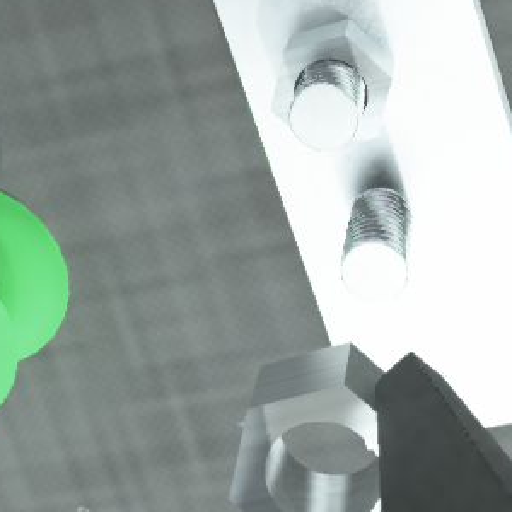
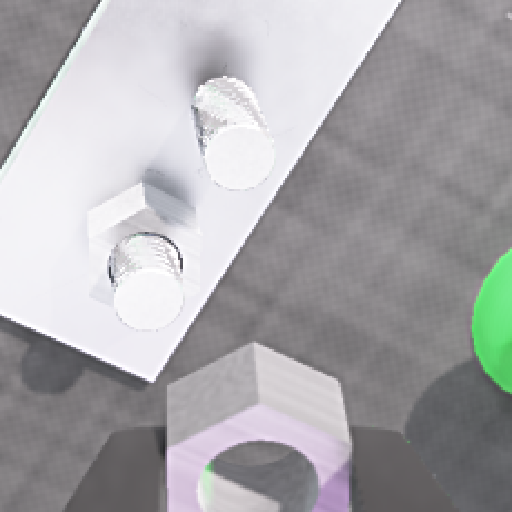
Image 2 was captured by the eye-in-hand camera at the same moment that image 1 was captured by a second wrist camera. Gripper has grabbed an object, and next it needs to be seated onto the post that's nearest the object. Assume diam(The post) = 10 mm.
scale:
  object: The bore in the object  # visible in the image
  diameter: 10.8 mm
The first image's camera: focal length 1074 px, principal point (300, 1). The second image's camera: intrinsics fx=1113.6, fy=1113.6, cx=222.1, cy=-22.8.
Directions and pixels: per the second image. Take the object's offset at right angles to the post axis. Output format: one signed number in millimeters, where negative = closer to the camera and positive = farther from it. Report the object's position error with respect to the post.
5.0
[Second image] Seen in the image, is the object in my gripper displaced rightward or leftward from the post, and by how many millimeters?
Leftward, 6.5 mm
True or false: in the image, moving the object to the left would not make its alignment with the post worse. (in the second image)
False
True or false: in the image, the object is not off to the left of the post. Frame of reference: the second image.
False
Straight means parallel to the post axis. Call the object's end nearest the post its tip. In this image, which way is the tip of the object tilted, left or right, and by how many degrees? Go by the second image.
Right, 6 degrees
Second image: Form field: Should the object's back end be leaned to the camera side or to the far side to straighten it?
The back end should be leaned 2° to the camera side.
